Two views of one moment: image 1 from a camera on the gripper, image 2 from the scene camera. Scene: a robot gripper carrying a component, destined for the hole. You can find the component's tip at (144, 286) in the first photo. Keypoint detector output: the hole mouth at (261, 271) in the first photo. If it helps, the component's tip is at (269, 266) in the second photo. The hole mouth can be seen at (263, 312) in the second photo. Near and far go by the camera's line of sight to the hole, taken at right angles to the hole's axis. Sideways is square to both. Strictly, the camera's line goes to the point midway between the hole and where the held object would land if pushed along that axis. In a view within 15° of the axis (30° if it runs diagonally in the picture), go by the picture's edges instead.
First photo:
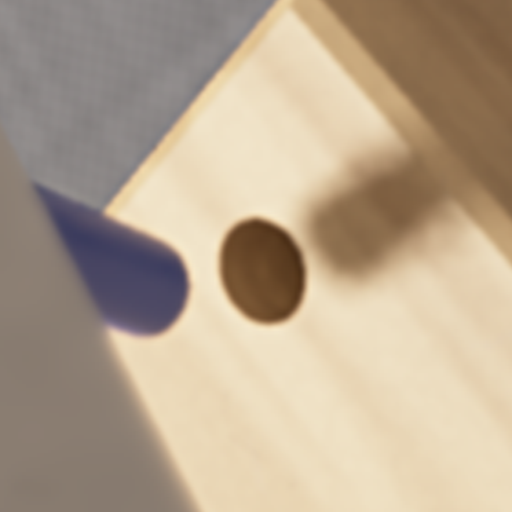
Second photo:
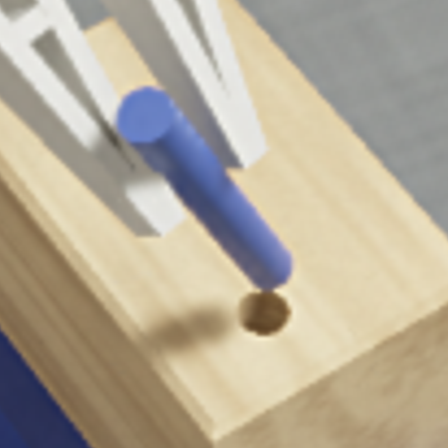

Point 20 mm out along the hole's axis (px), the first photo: (35, 335)
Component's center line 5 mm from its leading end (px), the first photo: (104, 270)
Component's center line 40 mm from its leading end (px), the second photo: (165, 140)
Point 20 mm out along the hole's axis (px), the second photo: (266, 204)
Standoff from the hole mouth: 9.9 mm
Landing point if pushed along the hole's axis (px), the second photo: (268, 318)
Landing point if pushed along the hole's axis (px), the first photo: (251, 257)

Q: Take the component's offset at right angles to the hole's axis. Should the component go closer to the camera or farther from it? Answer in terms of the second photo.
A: Farther

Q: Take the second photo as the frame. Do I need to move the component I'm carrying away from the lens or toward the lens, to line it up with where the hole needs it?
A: I need to move it away from the lens.

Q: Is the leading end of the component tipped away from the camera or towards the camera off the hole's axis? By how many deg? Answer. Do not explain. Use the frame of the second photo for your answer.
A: Away, 17 deg

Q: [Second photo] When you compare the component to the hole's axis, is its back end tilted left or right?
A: Left

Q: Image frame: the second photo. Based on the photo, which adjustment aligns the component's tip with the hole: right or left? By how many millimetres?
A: Left, 0.5 mm

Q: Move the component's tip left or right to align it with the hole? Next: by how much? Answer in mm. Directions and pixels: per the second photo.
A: Left, 0.5 mm
